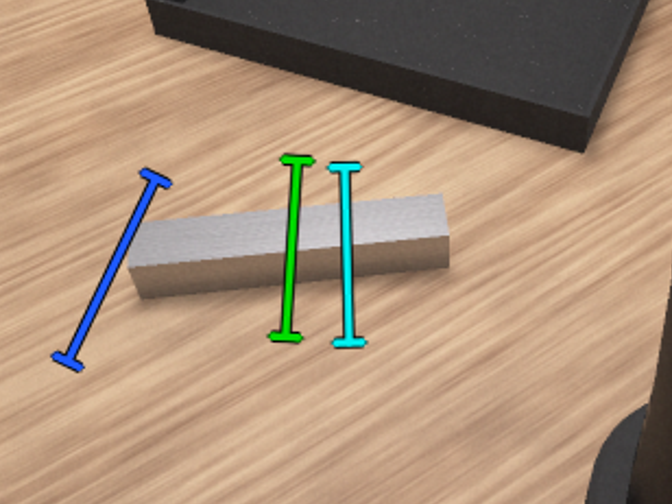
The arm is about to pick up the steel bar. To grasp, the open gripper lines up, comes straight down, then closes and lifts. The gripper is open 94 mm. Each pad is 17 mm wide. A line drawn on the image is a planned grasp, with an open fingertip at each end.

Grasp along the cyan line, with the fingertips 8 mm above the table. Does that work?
Yes
